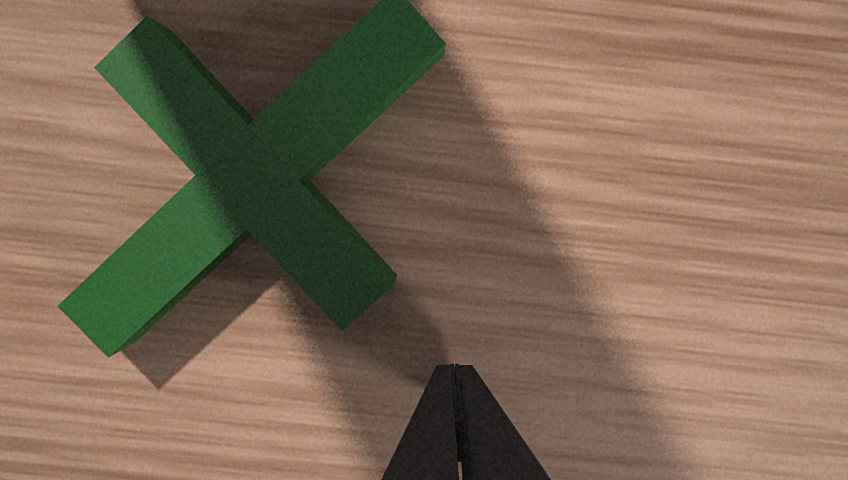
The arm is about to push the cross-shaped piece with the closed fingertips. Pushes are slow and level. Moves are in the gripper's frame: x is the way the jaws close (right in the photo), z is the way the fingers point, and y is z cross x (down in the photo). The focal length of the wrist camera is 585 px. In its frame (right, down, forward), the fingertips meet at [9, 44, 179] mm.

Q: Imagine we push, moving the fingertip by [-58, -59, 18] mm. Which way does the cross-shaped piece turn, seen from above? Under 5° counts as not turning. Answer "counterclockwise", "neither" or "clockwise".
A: neither

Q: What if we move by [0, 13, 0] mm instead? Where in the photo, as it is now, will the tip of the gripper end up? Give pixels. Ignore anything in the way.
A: [452, 417]

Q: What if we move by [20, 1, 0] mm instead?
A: [518, 387]

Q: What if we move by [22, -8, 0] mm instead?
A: [528, 362]
